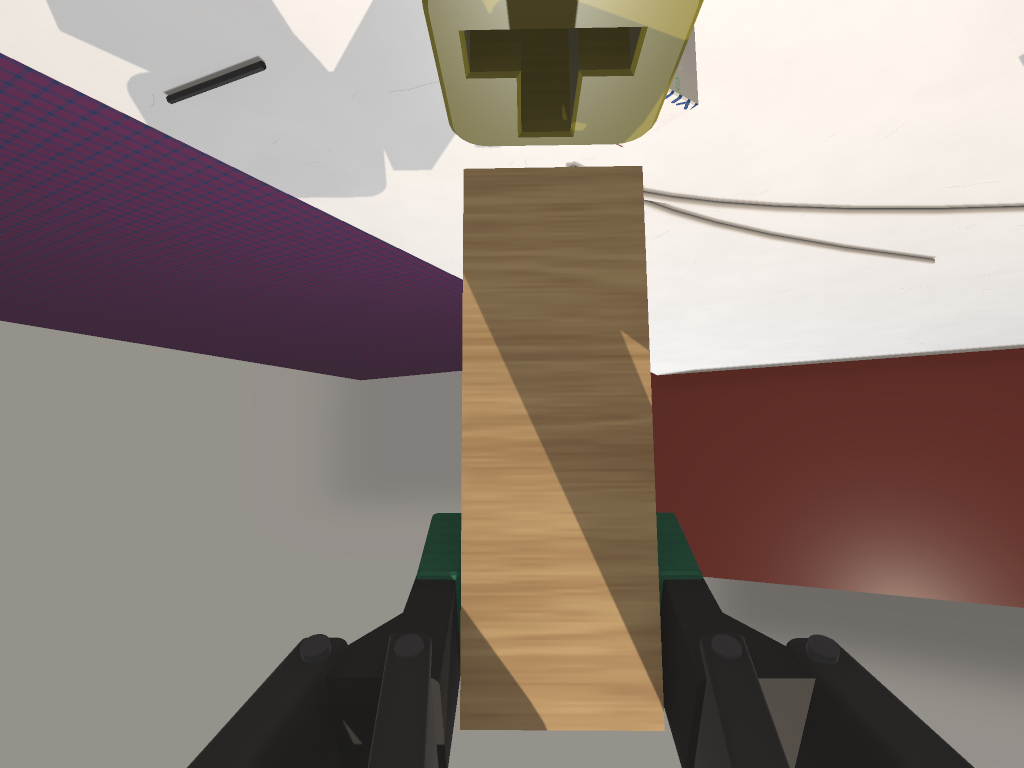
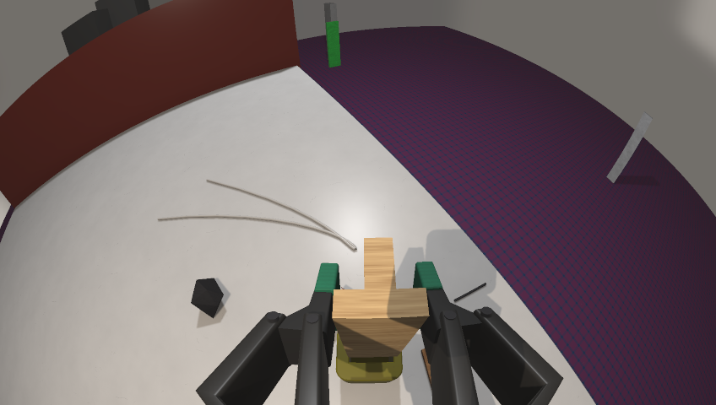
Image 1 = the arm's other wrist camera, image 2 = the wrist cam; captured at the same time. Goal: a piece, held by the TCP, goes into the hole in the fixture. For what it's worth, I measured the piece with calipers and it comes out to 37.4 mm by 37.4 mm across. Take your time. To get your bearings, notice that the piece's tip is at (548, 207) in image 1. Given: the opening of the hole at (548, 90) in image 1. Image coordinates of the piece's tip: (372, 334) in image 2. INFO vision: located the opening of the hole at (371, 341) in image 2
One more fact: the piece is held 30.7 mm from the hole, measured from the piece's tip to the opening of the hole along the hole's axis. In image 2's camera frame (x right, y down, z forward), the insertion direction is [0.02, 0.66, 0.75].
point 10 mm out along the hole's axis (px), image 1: (549, 127)
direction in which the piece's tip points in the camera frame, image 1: [-0.01, -0.99, 0.13]
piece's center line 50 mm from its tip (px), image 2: (374, 316)
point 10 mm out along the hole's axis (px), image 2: (371, 339)
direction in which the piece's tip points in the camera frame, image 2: [0.02, 0.66, 0.75]
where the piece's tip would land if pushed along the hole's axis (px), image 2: (371, 341)
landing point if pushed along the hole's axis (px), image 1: (547, 90)

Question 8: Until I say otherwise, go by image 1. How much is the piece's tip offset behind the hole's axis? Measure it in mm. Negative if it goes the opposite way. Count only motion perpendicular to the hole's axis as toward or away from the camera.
0
